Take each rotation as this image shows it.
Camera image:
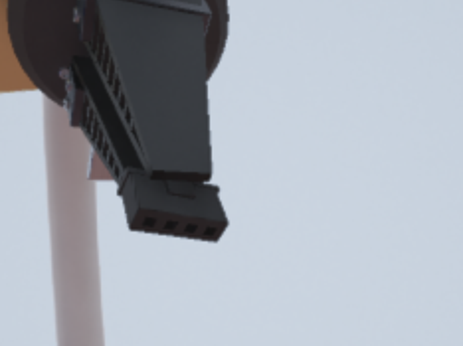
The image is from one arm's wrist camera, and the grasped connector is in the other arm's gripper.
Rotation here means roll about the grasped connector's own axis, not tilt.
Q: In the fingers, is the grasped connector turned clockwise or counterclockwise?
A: clockwise
